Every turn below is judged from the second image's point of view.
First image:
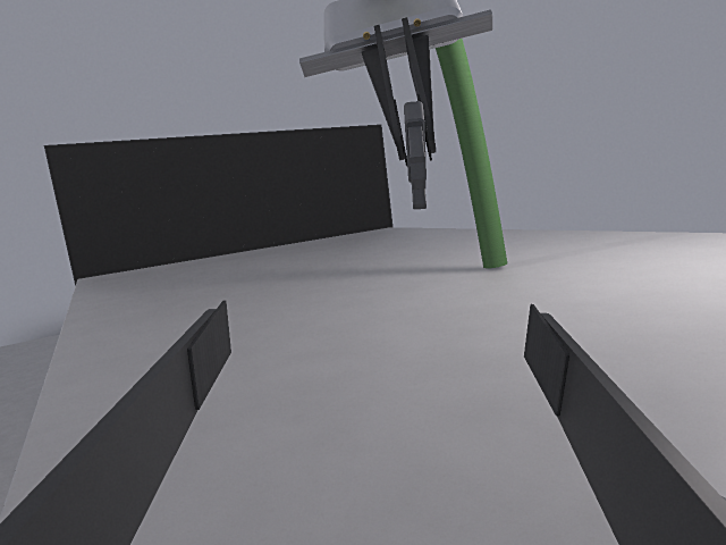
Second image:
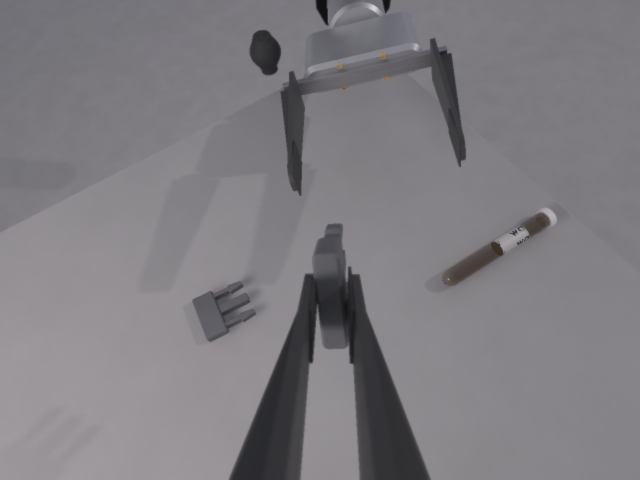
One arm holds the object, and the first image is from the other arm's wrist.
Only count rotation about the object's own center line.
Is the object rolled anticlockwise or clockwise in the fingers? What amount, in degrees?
6° anticlockwise
